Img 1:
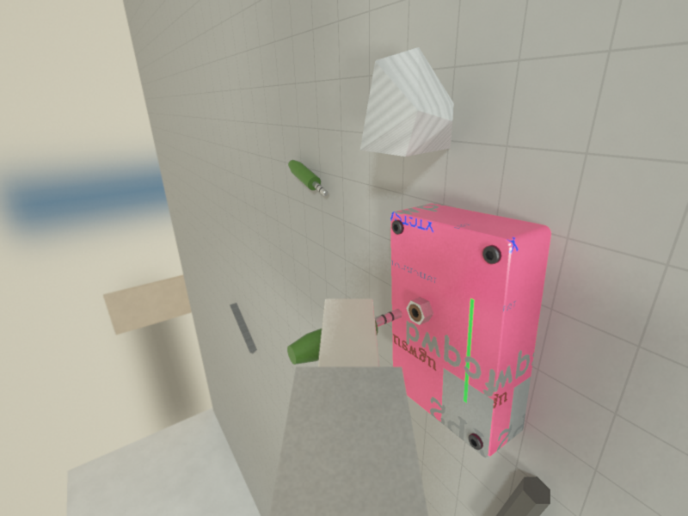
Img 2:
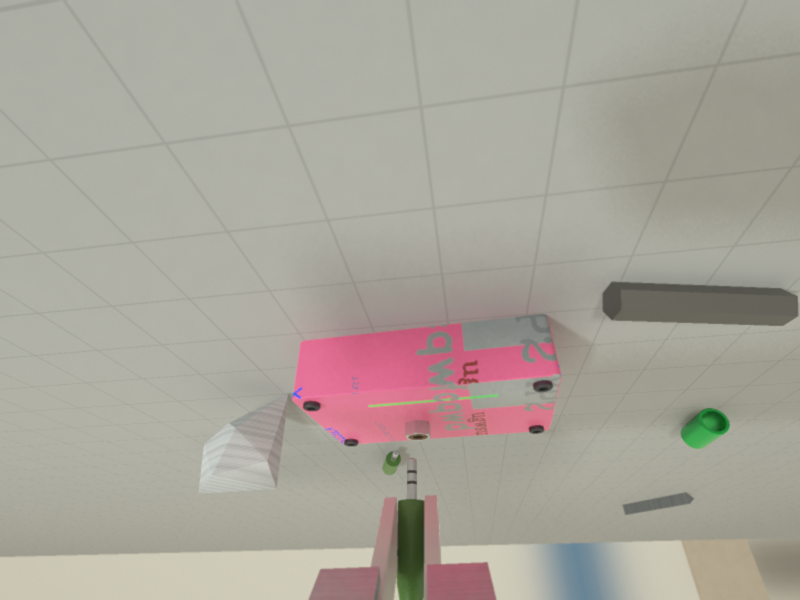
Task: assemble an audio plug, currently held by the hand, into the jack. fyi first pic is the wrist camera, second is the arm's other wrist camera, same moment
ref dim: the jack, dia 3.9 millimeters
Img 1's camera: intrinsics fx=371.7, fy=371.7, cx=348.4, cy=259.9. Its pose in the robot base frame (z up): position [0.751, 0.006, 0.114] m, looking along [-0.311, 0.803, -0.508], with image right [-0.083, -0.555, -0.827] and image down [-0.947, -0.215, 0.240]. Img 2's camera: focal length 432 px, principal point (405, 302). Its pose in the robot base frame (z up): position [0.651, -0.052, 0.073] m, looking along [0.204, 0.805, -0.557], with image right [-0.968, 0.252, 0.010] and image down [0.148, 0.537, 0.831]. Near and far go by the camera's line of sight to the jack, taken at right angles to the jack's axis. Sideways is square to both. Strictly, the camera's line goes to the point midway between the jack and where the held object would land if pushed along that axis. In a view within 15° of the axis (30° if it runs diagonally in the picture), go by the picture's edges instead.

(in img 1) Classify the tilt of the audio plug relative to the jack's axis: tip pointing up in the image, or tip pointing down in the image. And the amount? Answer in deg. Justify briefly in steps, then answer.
Tip at (399, 312)
30 mm back along its center line: (330, 339)
If it were straight, that would be at (330, 341)
The difference has a component of 1.3 px up in the image
At about 3.09 px/mm, that's 1.3 / 3.09 = 0.4 mm
Its back end leans asin(0.4 / 30) = 1° that way, so its tip points down in the image
Answer: 1 degree down
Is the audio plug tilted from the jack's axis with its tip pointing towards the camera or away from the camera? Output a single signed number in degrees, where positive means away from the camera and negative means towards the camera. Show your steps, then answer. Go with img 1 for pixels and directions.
If it were straight, the audio plug would be seen about 55° from end-on
It's seen about 54° from end-on
Its back end leans 55 - 54 = 1° towards the camera, so its tip points away from the camera
Answer: 1
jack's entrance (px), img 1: (415, 312)
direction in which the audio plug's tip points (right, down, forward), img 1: [0.82, -0.22, 0.52]
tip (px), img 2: (412, 458)
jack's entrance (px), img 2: (418, 437)
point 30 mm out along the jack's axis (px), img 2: (420, 529)
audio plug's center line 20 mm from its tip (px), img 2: (411, 521)
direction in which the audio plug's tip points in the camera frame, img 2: [0.01, -0.83, 0.56]
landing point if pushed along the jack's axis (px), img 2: (411, 437)
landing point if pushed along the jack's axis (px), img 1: (414, 306)
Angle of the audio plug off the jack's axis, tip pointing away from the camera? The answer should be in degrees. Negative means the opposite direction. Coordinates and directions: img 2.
0
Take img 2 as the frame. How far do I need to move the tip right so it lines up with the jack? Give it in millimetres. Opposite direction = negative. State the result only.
2.4
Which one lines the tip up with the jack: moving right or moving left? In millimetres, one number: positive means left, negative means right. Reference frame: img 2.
-2.4
